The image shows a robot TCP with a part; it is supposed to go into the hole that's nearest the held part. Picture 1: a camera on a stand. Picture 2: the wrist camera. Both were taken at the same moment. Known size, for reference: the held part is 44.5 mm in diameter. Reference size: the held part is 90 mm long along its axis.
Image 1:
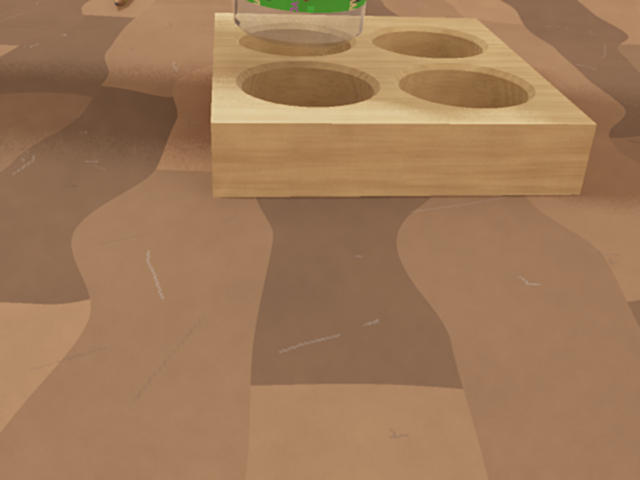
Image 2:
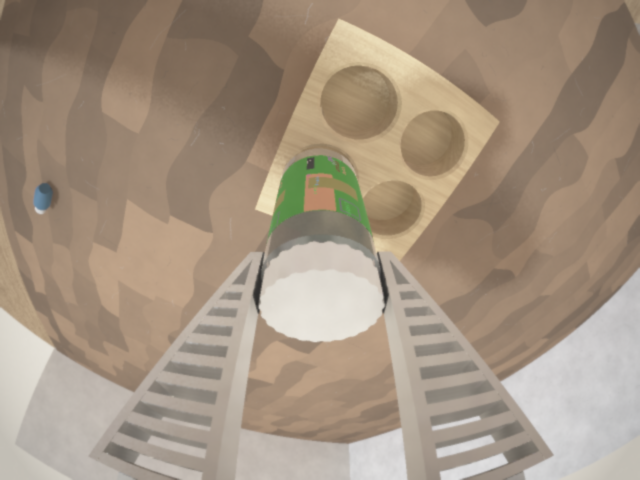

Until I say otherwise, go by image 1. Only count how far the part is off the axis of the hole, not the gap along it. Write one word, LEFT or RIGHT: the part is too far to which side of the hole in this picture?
LEFT
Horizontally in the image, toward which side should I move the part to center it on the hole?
The right.
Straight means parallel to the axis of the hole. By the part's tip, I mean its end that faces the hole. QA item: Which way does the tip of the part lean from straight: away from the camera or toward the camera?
The tip leans 2° away from the camera.
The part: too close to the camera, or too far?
Too far
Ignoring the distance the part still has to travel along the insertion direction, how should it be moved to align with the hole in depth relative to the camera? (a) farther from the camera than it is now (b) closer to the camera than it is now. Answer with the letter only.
b
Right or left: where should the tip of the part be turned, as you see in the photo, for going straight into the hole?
right
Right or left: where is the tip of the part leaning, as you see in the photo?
left
